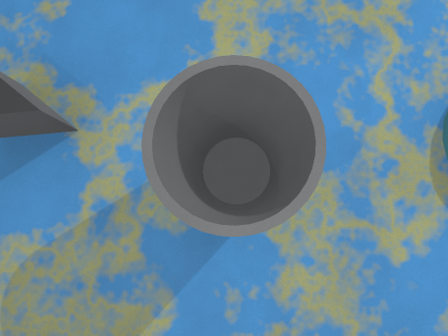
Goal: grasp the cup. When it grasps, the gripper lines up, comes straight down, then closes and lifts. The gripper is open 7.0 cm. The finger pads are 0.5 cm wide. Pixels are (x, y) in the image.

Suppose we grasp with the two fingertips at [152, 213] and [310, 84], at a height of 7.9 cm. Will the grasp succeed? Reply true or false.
true
